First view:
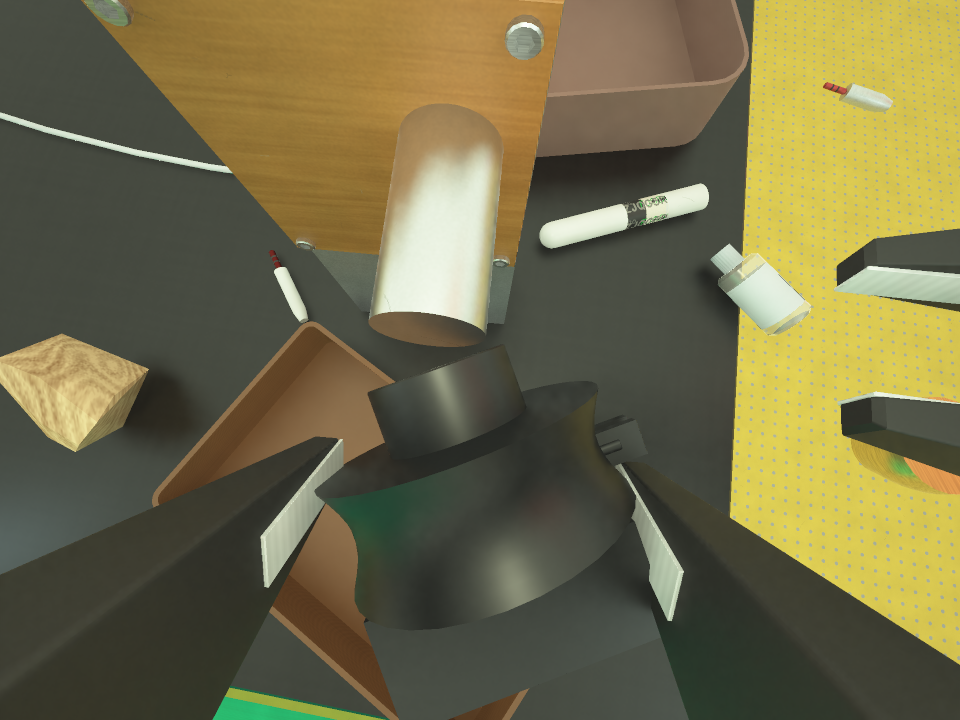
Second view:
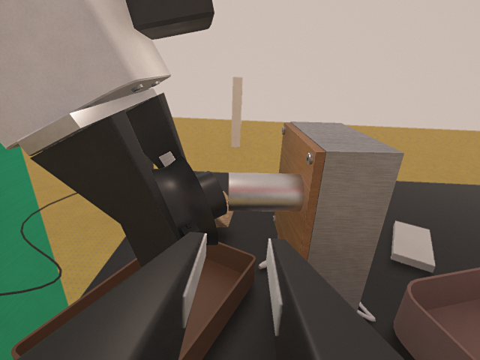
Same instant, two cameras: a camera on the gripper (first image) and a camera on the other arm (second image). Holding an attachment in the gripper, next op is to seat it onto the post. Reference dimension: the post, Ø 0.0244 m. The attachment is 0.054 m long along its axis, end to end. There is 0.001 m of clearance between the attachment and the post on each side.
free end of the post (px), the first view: [428, 331]
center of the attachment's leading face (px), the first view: [436, 367]
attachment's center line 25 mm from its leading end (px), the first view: [477, 482]
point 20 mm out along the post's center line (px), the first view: [415, 427]
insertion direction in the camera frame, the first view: [0.09, -0.97, 0.22]
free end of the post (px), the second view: [228, 191]
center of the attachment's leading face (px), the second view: [216, 192]
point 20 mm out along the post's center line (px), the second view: [196, 191]
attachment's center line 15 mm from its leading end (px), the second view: [194, 201]
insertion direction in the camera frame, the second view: [1.00, 0.01, 0.06]
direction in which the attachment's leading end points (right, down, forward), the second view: [0.86, -0.36, 0.35]
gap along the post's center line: 7.6 mm
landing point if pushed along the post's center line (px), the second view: [228, 192]
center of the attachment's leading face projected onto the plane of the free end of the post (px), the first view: [440, 331]
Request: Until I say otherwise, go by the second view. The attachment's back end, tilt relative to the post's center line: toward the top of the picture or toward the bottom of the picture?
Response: down
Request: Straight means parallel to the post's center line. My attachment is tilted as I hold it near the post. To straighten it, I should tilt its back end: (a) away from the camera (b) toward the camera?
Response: a
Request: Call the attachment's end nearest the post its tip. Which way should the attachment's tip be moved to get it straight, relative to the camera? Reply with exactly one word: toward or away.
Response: toward
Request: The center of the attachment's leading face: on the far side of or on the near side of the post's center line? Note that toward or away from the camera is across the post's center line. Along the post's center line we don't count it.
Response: near side
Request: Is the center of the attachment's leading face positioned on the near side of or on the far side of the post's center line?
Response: near side
